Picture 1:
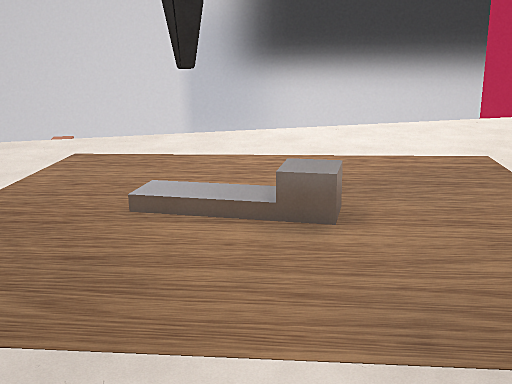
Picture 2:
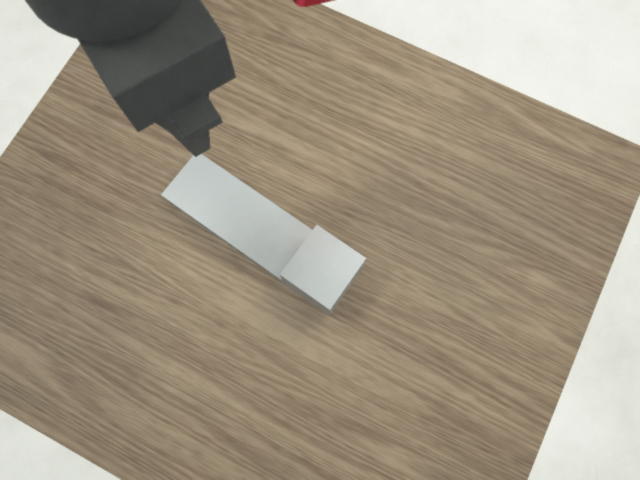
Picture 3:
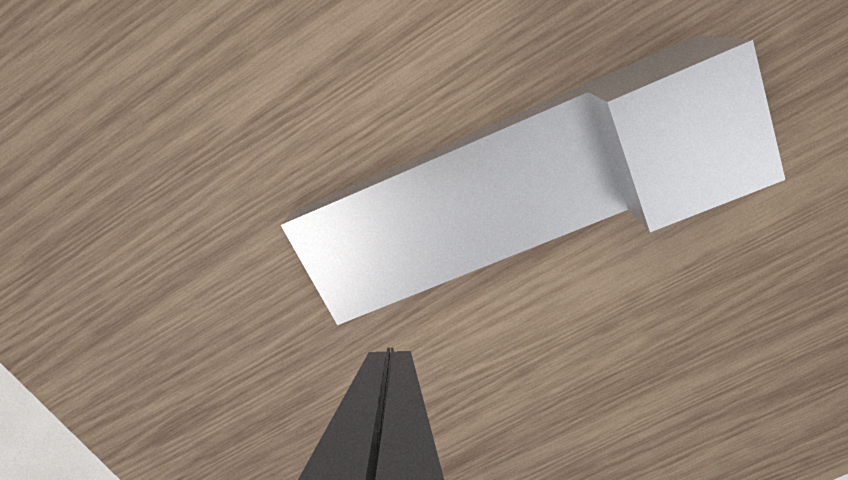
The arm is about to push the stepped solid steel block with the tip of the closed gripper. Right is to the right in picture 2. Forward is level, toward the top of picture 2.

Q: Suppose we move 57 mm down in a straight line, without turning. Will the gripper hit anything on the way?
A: No
